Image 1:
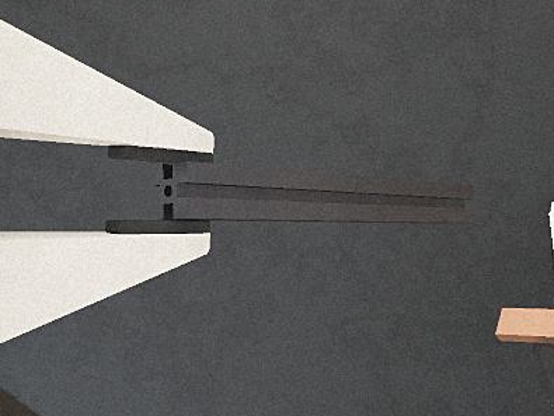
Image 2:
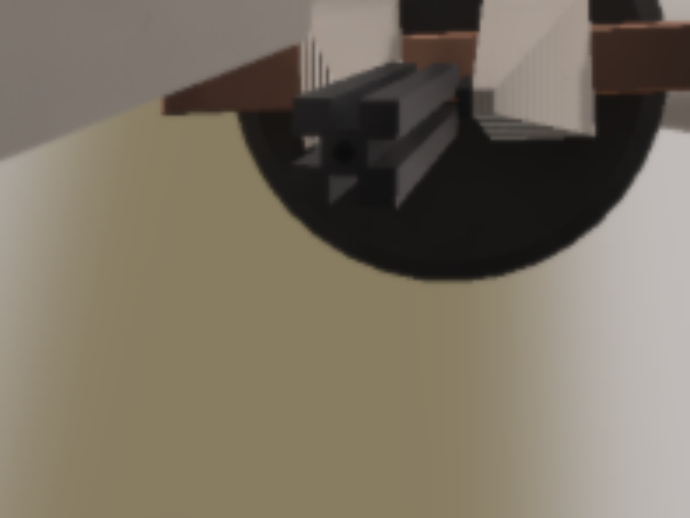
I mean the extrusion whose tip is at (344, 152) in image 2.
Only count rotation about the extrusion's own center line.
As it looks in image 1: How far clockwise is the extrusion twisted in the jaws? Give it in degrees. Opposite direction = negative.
-5

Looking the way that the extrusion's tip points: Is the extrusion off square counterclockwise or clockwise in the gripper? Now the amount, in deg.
Counterclockwise, 5°
